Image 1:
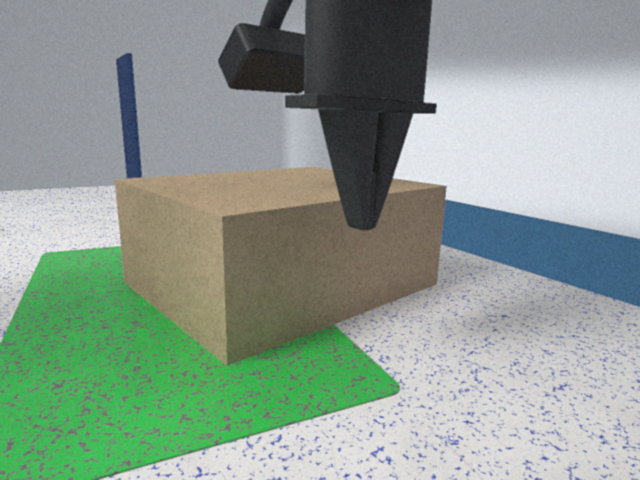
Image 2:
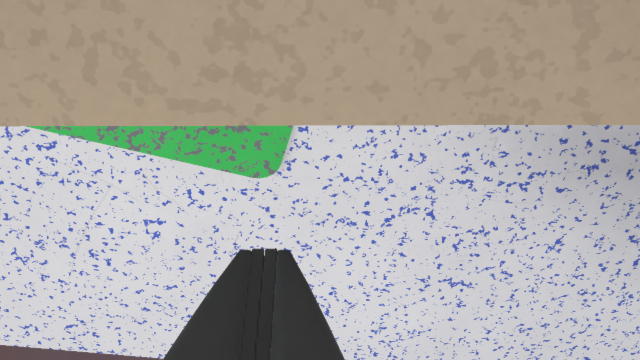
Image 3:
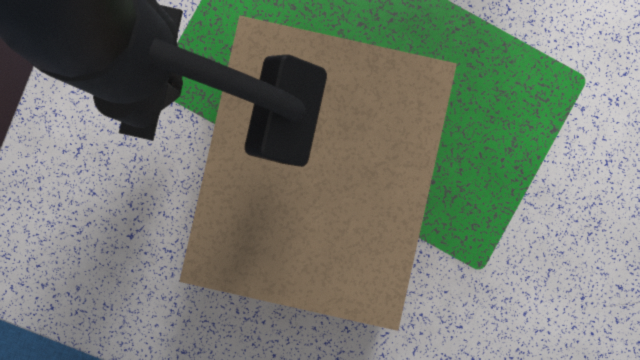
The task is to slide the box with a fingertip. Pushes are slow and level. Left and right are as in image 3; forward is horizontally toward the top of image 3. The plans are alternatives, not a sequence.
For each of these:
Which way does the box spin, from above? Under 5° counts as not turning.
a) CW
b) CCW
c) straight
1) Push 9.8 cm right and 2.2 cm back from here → a
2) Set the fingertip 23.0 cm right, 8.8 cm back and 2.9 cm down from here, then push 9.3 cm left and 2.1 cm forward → c
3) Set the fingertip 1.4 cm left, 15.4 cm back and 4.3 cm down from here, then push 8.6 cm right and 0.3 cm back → b
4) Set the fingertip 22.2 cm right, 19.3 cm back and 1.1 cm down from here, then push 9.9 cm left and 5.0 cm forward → a
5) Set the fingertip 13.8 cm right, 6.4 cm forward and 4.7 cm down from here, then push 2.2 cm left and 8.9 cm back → c
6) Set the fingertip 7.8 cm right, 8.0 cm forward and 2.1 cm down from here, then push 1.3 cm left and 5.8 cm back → b
